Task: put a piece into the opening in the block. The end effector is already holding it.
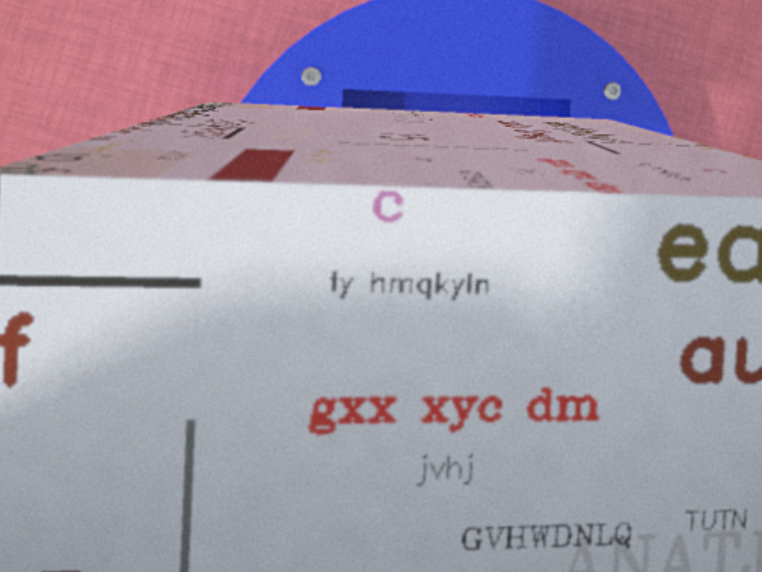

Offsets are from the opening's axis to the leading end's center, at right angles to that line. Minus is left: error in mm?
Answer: -21.7 mm

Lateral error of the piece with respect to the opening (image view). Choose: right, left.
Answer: Left

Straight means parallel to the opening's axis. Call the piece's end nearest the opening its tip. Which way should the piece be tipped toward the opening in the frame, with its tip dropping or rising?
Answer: dropping

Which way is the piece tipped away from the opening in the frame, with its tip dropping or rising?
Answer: rising

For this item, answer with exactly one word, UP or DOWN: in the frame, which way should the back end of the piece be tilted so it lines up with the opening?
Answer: UP

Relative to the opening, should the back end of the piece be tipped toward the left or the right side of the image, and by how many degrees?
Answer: Toward the right side, 4 degrees

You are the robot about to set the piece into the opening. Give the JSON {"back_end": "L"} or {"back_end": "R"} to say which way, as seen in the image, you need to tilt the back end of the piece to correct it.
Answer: {"back_end": "R"}

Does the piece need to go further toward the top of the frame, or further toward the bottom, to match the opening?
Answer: Further toward the bottom

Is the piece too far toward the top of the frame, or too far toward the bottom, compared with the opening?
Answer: Too far toward the top

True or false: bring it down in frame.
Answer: True
